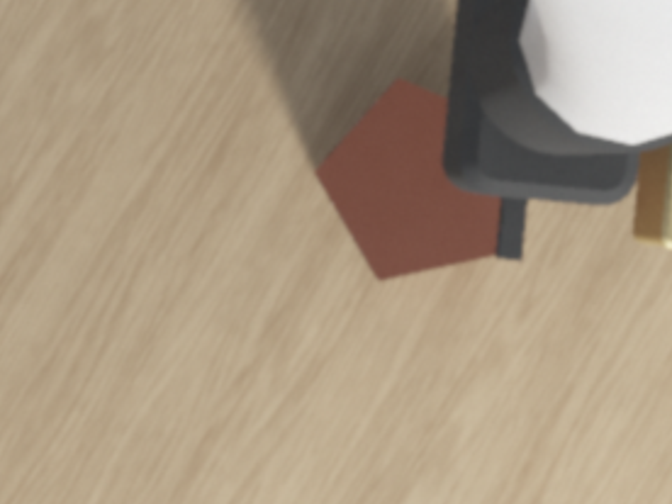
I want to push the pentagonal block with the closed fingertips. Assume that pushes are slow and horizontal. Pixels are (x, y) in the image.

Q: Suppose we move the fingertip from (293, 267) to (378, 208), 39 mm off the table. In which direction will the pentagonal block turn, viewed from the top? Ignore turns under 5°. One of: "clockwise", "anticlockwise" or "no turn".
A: no turn
